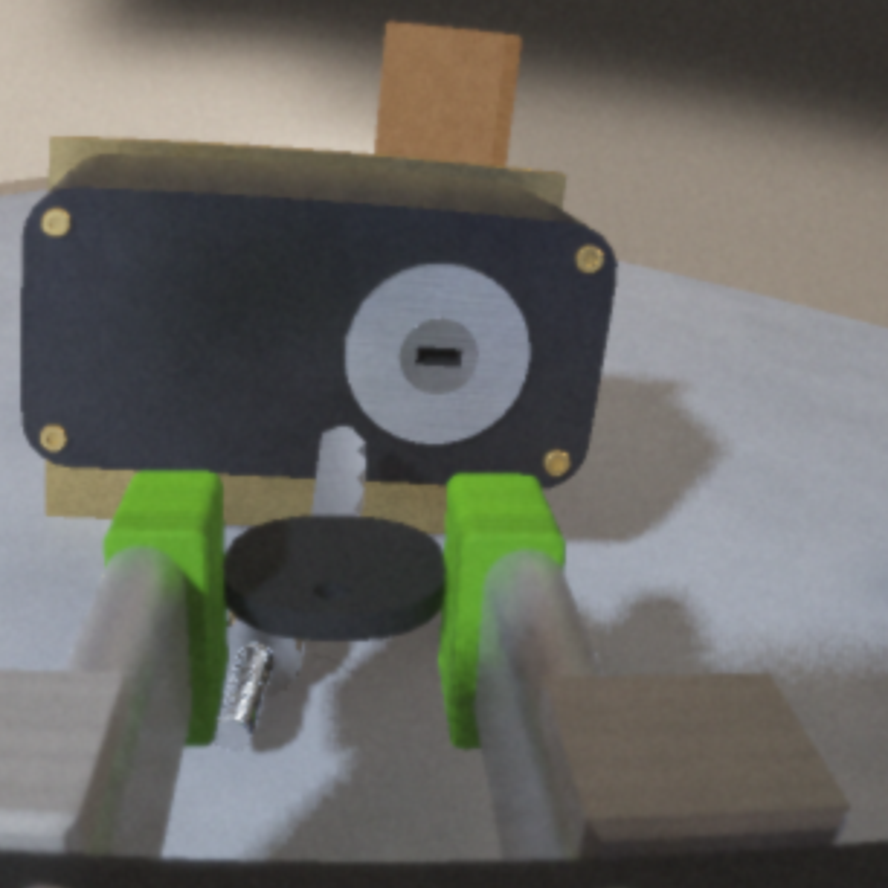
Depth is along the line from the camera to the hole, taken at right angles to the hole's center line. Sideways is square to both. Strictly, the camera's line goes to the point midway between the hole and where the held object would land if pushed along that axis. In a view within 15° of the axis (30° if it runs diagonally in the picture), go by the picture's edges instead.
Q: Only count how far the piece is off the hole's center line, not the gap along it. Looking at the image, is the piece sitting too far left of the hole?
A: Yes
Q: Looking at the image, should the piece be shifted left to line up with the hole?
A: No
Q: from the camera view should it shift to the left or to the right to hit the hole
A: to the right
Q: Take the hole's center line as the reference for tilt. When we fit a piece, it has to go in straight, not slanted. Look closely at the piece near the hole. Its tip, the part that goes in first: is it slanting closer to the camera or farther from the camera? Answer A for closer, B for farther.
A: B
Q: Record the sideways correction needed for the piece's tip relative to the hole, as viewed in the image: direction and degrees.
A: Left, 6°
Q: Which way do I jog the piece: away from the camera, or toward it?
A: toward
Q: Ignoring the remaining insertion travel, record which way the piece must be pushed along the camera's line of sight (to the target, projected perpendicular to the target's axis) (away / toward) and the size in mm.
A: Toward, 1.6 mm
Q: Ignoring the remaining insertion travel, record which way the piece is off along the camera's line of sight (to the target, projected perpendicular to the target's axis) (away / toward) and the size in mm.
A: Away, 1.6 mm
